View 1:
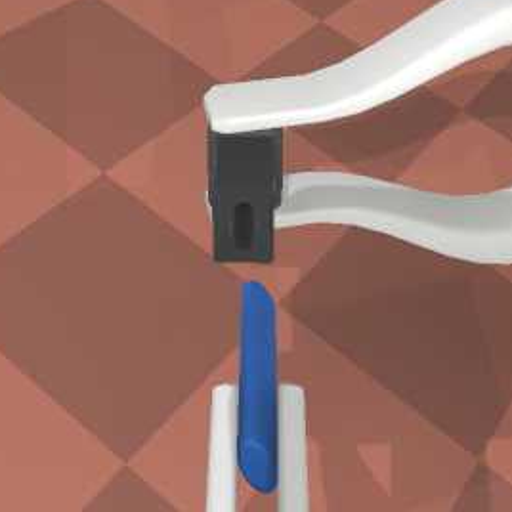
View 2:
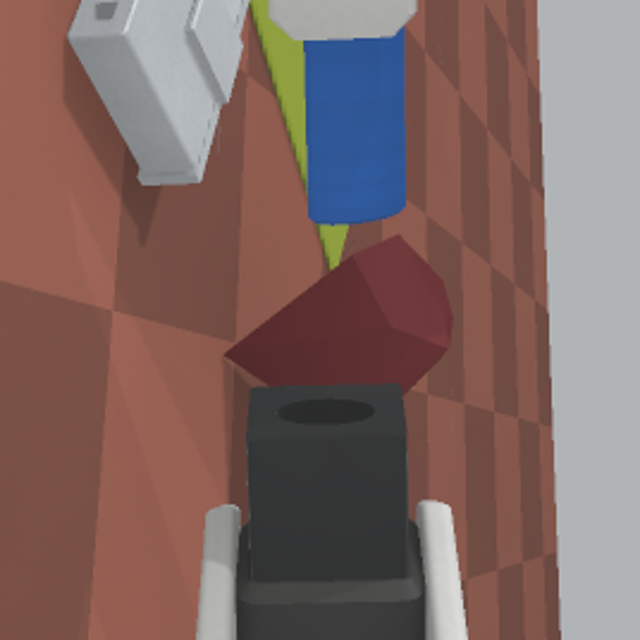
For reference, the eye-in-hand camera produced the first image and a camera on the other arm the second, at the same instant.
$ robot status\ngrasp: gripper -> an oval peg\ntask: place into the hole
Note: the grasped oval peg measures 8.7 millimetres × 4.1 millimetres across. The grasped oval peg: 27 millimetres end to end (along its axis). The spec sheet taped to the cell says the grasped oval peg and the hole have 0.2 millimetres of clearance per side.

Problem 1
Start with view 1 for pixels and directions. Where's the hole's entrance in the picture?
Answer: [243, 226]
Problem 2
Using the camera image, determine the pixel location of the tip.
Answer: [259, 302]
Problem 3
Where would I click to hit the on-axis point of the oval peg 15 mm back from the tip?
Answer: [258, 389]
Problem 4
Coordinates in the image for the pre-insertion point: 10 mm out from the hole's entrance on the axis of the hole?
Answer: [242, 270]
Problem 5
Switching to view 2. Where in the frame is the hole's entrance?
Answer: [326, 411]
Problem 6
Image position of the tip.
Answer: [357, 216]
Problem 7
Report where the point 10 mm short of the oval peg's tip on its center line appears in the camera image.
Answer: [355, 104]
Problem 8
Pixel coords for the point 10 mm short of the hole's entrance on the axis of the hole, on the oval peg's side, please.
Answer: [323, 309]
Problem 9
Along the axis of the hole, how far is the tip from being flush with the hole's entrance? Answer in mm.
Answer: 19.8 mm
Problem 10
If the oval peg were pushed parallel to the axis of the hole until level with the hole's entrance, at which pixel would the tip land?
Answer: [361, 425]
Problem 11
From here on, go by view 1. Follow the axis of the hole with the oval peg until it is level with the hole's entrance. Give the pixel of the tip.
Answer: [259, 210]
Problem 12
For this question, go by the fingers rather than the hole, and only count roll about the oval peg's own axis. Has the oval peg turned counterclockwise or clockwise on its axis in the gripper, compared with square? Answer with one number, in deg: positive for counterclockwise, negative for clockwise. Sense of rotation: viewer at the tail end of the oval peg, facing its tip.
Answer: 18
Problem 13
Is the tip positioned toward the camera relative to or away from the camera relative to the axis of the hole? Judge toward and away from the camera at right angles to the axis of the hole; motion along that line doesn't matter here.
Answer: toward
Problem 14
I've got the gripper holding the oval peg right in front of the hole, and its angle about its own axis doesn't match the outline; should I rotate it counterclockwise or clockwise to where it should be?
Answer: Rotate it 18° clockwise.
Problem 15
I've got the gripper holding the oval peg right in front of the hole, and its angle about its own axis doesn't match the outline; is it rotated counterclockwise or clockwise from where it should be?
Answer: It's rotated 18° counterclockwise from where it should be.
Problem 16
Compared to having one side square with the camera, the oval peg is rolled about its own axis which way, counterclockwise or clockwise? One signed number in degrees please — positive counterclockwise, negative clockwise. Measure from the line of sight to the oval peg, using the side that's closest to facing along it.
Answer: 18
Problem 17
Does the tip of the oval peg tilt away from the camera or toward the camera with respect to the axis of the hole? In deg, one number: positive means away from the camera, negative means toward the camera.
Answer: 0
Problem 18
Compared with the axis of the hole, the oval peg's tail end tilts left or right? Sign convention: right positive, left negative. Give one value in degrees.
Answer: 0
